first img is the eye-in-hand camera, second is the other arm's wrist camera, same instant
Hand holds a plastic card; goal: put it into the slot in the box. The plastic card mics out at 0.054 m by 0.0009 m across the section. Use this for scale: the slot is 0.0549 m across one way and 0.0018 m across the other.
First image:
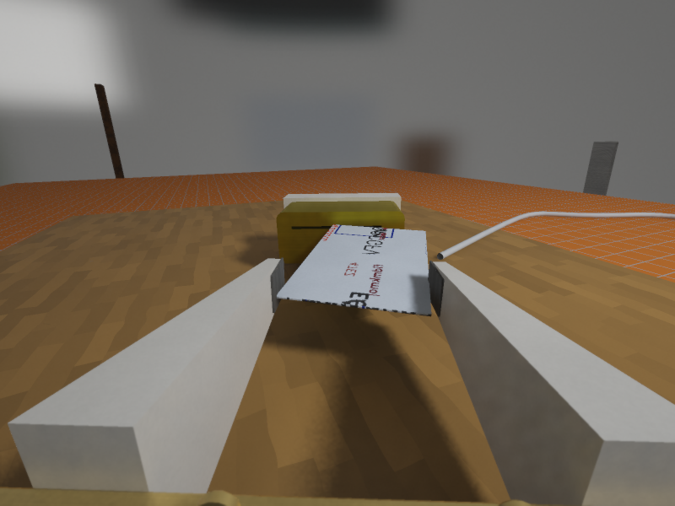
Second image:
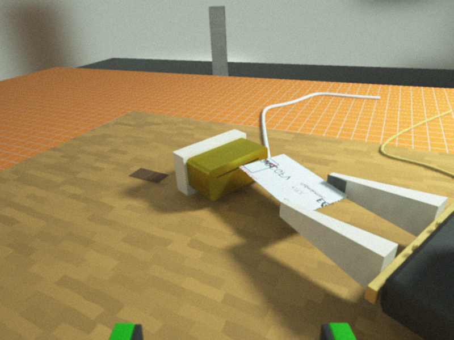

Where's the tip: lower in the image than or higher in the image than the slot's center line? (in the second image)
Higher

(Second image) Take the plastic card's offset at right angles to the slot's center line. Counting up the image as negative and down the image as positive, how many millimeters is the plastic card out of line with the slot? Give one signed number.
-15.9 mm

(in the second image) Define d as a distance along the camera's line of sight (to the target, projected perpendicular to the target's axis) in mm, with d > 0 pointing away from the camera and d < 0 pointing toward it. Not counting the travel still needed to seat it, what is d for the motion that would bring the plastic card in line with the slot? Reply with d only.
-19.1

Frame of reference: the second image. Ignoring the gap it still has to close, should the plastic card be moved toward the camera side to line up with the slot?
Yes

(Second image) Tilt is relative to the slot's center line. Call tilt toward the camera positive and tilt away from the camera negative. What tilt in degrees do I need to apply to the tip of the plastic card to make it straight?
+7°

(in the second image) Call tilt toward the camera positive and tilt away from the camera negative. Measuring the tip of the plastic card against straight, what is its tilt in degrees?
-7°

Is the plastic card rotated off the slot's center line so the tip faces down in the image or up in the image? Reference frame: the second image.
Up

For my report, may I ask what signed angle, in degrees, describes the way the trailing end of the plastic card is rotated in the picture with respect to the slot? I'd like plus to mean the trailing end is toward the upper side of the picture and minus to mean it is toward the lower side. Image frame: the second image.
-9°
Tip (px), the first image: [378, 228]
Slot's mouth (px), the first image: [336, 227]
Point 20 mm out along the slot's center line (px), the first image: [334, 236]
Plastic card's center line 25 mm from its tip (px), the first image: [372, 243]
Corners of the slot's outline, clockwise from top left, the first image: [292, 226], [380, 225], [380, 228], [292, 229]
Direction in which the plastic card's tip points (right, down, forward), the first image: [0.21, -0.36, 0.91]
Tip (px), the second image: [262, 160]
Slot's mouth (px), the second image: [238, 167]
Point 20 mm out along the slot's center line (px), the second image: [253, 174]
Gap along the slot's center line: 7.1 mm
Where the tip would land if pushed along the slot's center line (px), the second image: [256, 158]
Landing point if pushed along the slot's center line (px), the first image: [377, 225]
